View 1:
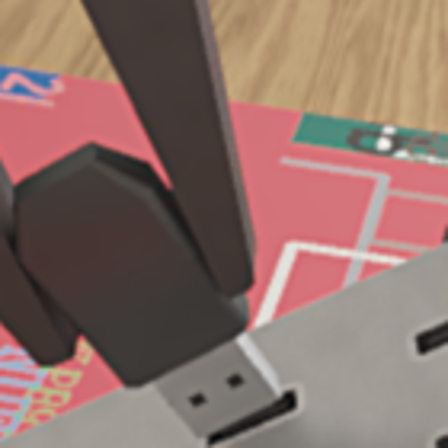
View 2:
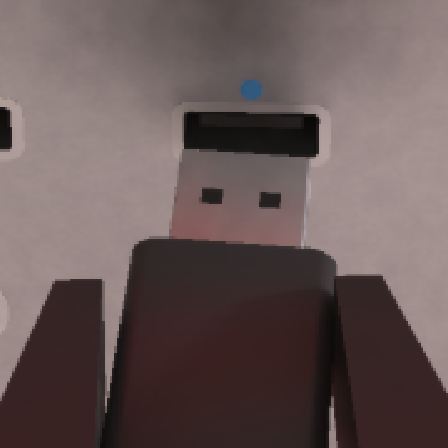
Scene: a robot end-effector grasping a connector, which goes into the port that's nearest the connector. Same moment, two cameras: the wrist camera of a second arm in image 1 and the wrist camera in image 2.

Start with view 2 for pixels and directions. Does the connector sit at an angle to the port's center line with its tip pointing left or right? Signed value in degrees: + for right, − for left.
4
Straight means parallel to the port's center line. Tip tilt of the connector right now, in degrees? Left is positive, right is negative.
-4°
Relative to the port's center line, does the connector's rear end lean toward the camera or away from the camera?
Away
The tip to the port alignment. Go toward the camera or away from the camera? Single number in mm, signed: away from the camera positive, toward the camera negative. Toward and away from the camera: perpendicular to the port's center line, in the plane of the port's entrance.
-2
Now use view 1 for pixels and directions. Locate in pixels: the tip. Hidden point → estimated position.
(238, 409)
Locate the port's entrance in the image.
(251, 418)
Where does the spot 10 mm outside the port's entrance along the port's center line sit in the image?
(214, 357)
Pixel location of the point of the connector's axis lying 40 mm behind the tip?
(55, 174)
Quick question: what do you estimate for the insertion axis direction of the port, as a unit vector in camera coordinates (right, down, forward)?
[0.43, 0.71, 0.56]
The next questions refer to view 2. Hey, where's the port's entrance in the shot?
(251, 134)
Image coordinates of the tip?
(246, 168)
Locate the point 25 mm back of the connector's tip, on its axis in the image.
(221, 394)
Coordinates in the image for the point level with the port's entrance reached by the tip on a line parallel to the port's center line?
(246, 147)
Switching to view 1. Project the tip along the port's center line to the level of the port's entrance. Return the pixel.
(249, 426)
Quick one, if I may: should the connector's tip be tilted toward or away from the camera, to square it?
Toward
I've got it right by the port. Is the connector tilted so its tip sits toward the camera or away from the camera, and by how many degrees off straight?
Tip away from the camera, 5°
